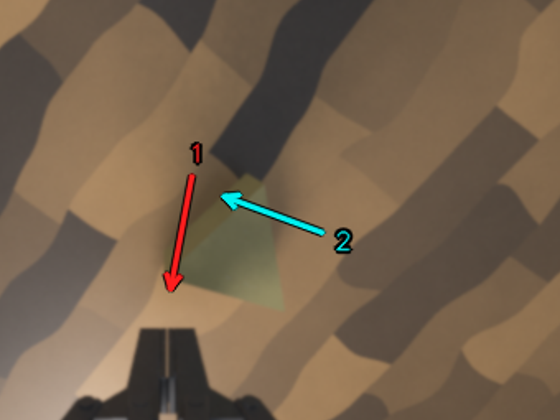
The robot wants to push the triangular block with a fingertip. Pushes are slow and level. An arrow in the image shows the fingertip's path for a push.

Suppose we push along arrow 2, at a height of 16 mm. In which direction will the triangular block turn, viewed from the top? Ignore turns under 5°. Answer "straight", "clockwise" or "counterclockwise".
counterclockwise
